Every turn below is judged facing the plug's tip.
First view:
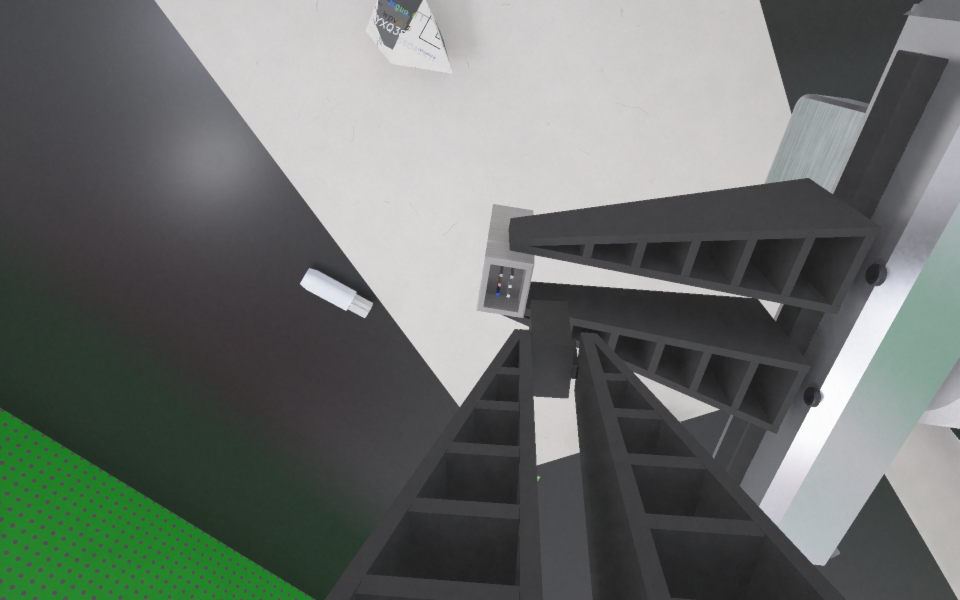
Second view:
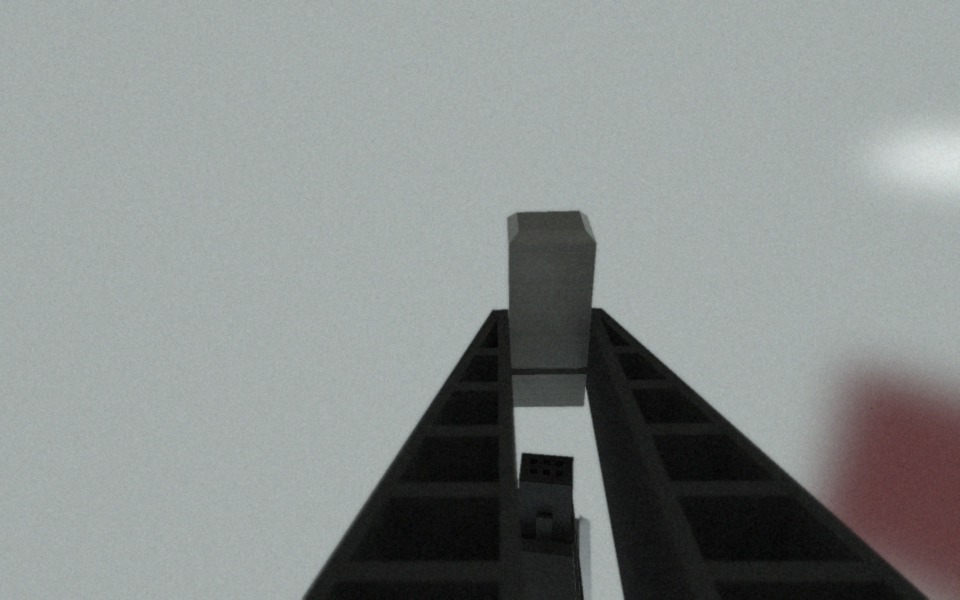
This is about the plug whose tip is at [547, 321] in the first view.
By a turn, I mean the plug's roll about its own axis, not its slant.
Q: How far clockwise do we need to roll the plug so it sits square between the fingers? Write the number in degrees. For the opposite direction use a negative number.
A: 0
